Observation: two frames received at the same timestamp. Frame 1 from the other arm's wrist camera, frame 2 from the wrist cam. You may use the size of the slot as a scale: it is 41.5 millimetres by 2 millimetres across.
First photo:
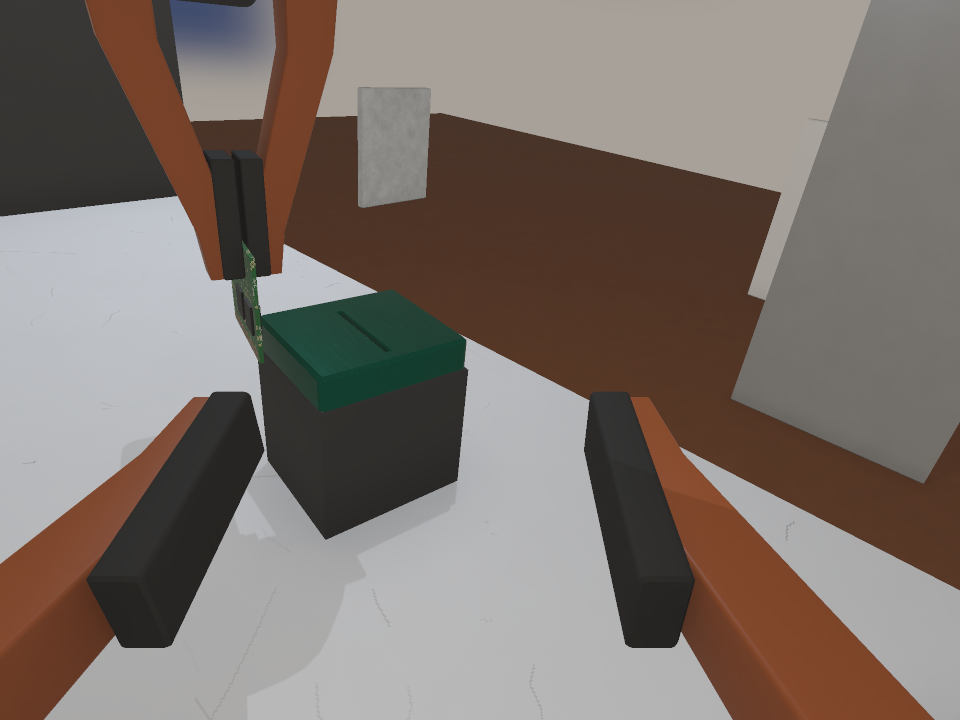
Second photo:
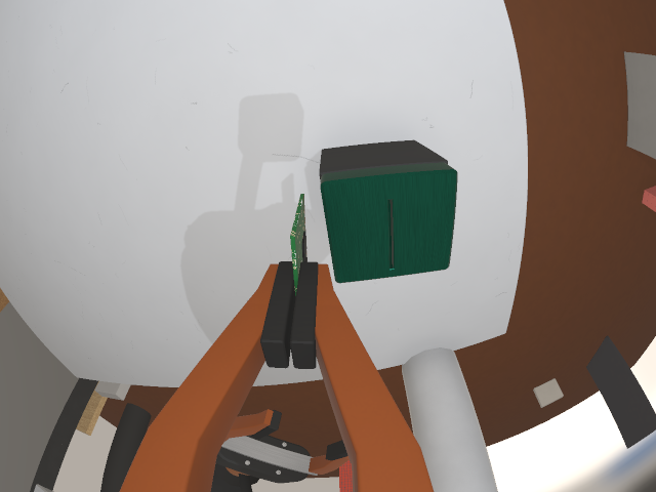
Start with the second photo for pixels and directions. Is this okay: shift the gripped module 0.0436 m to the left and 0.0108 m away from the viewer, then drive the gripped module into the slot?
No. That move goes the wrong way. Twist the gripped module 8 degrees anticlockwise, as seen from its tail end. Shift the gripped module 0.0436 m to the right and 0.0108 m away from the viewer. Then guide it straight in.
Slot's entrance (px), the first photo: (362, 330)
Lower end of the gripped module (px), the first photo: (249, 339)
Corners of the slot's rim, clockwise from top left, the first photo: (337, 311), (341, 311), (390, 350), (385, 351)
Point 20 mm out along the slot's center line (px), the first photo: (362, 286)
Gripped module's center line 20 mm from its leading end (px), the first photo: (244, 291)
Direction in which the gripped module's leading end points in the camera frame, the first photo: [-0.10, 0.87, 0.48]
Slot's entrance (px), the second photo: (391, 237)
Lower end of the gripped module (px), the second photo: (304, 232)
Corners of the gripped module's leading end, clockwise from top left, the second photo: (300, 193), (304, 193), (307, 265), (304, 265)
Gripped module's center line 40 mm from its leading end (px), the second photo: (296, 283)
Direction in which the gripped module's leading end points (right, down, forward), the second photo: [0.00, -0.52, 0.85]
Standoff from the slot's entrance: 0.0020 m
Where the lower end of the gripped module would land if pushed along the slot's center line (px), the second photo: (304, 230)
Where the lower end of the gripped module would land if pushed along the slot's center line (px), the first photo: (249, 343)
